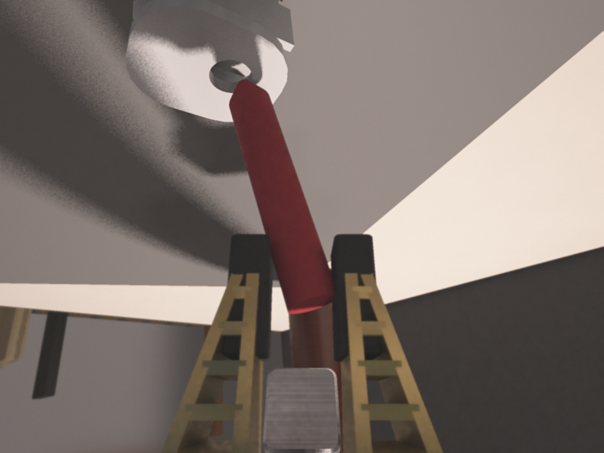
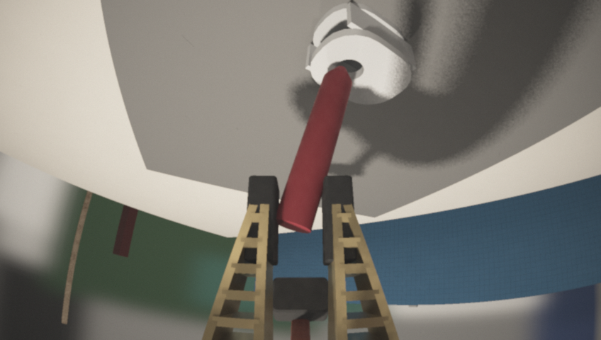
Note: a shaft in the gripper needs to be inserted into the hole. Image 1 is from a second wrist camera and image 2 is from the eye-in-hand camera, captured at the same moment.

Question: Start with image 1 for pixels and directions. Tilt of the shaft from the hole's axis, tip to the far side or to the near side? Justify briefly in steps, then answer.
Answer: If it were straight, the shaft would be seen about 45° from end-on
It's seen about 44° from end-on
Its back end leans 45 - 44 = 1° to the near side, so its tip points to the far side
So: Far side

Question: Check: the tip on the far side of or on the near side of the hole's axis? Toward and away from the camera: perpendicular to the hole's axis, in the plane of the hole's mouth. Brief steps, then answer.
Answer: Image 1: tip at [244, 84], hole at [230, 77]
Image 2: tip at [341, 69], hole at [349, 69]
Let g be the gap along the axis, d the offset away from image 1's camera, and s the offset to the right in image 1
s ≈ 4.6 mm
In image 1 it looks 2.2 mm out along the axis: 0.69 g + 0.72 d - 0.02 s = 2.2
In image 2 it looks -0.3 mm out along the axis: 0.71 g - 0.68 d - 0.19 s = -0.3
Solving: g = 2.0 mm, d = 1.3 mm
So: Far side

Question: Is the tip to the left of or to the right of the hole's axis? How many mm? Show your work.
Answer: Tip at [244, 84], hole at [230, 77]
Gap along the axis ≈ 2.0 mm
Pushed straight in, it lands at [243, 80]
Its miss has a component of 12.9 px right
Scale that way ≈ 2.83 px/mm
Offset = 12.9 / 2.83 = 4.6 mm
So: 4.6 mm right
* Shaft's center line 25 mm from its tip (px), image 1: [261, 138]
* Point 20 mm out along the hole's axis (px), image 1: [231, 121]
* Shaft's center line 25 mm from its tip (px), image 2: [330, 106]
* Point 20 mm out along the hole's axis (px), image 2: [349, 99]
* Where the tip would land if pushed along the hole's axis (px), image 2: [341, 66]

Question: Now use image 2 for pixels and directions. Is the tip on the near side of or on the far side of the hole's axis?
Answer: Near side

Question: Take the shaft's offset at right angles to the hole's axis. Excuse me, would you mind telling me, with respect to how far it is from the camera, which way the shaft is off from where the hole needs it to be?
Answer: Too near the camera
